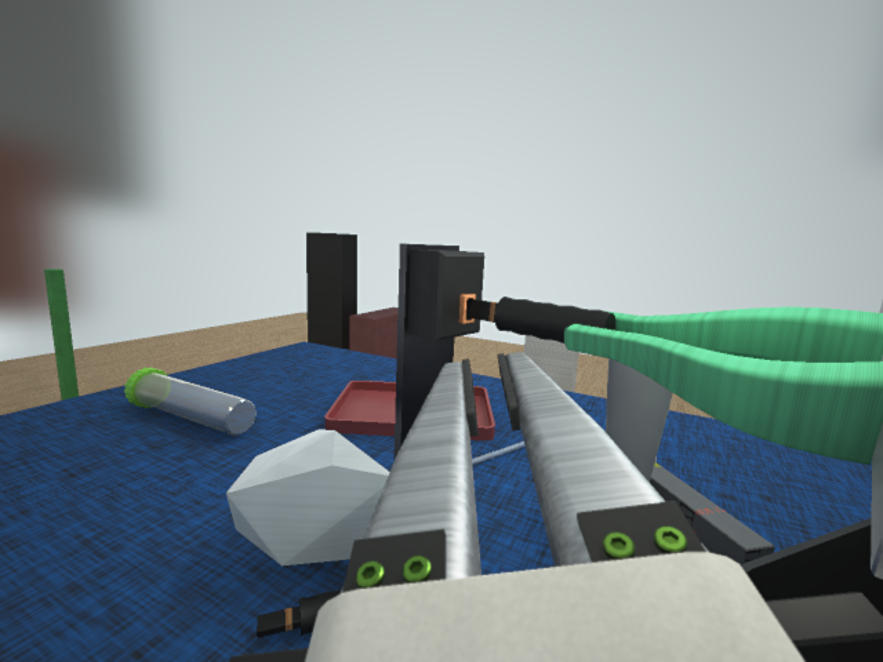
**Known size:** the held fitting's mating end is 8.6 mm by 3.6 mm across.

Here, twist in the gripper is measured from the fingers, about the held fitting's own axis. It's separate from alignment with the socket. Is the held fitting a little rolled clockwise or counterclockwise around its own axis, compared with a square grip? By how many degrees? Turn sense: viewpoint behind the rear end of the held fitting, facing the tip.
Unclear from this view: somewhere between 25° clockwise and 3° counterclockwise. A closer look or another angle would help.
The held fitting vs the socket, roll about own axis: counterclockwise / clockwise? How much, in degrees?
Can't tell exactly from this view: probably between 9° clockwise and 19° counterclockwise. A closer look or another angle would help.
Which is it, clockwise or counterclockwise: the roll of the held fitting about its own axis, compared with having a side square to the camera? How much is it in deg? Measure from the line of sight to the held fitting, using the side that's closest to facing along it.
Hard to tell from this view: probably between 15° clockwise and 13° counterclockwise. A closer look or another angle would help.
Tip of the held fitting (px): (472, 308)
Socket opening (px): (469, 309)
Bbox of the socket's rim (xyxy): [465, 298, 473, 320]
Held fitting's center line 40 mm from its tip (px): (552, 322)
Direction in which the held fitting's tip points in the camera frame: [-0.74, -0.17, 0.65]
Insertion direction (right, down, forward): [-0.74, -0.17, 0.65]
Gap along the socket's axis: 2 mm
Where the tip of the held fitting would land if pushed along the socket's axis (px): (470, 308)
